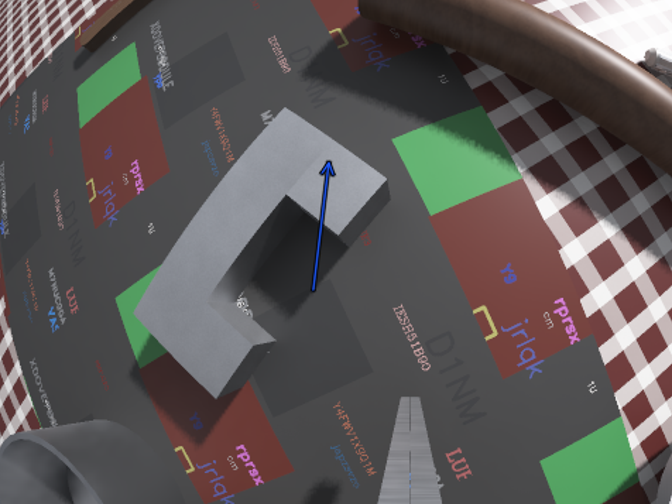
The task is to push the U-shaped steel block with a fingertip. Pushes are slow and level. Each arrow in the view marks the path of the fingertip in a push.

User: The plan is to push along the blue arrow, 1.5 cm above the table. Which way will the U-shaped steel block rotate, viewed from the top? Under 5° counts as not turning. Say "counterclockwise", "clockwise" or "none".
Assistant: counterclockwise
